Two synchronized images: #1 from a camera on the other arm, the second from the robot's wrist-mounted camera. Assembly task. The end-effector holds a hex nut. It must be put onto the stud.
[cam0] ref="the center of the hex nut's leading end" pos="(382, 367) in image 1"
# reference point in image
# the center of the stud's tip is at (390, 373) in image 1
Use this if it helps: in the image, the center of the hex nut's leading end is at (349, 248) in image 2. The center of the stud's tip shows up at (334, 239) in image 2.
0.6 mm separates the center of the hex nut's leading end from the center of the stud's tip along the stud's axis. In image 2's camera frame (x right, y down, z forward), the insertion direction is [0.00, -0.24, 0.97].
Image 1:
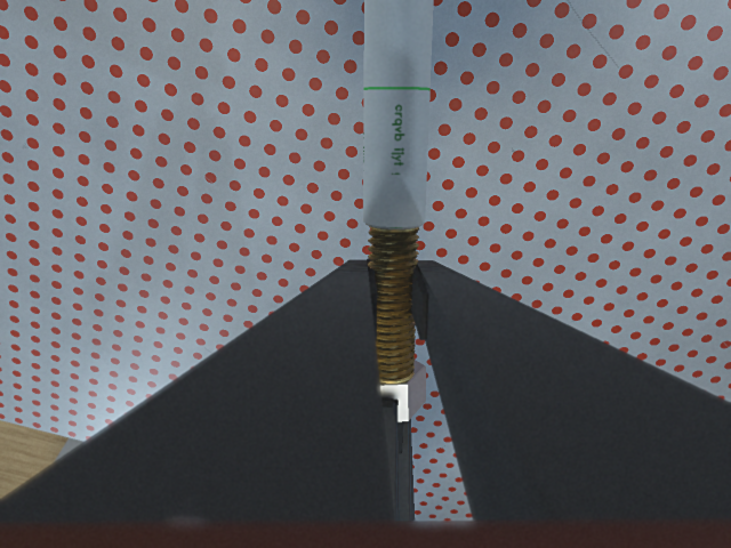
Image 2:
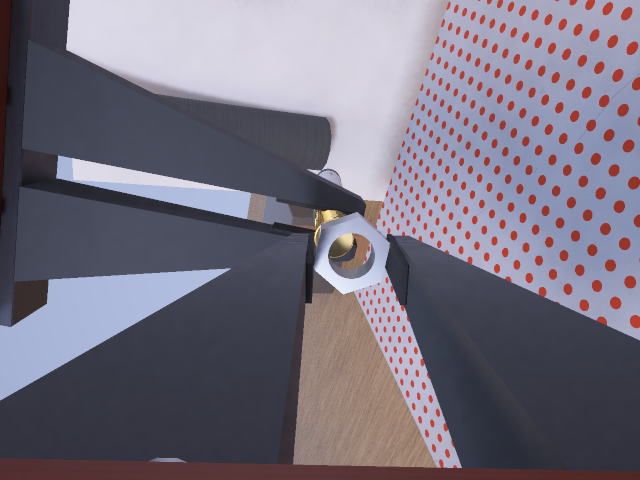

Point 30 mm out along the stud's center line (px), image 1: (388, 477)
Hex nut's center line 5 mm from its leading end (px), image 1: (383, 384)
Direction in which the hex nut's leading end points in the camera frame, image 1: [-0.04, -0.96, -0.27]
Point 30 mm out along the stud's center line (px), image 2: (337, 269)
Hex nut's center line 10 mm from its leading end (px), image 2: (351, 256)
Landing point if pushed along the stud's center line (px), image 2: (349, 247)
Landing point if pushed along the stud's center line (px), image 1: (382, 364)

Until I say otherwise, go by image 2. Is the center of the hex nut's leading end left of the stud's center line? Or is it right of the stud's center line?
Right

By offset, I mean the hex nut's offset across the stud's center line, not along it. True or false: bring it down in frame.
False

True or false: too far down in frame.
True

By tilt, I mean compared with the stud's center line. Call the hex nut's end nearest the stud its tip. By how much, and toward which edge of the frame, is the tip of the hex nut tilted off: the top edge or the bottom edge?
3° toward the bottom edge

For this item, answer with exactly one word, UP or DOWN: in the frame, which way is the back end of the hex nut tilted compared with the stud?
UP
